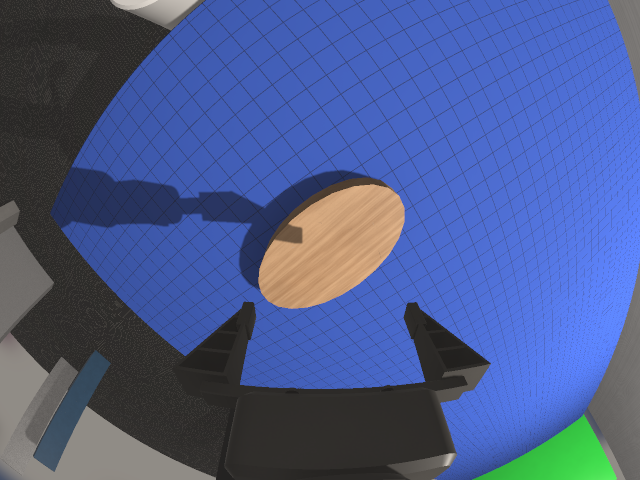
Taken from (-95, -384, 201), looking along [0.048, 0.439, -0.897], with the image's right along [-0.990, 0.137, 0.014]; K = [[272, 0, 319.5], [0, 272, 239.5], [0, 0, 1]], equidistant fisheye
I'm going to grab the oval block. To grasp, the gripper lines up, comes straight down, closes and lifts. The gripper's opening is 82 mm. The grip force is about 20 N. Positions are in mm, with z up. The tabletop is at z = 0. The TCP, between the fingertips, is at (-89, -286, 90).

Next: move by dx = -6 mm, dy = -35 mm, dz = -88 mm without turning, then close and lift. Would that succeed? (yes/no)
no

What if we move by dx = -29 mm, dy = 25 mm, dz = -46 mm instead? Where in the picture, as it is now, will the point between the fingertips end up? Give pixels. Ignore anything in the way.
(372, 290)

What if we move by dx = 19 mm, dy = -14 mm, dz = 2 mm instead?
(291, 297)

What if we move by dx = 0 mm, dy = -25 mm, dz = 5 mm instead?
(326, 279)

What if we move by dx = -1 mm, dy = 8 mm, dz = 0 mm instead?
(334, 322)

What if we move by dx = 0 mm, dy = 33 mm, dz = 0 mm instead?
(337, 351)

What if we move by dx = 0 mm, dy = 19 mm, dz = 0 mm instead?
(335, 335)

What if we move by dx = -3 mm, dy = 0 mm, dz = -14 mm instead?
(334, 294)

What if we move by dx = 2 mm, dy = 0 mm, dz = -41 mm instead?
(324, 270)
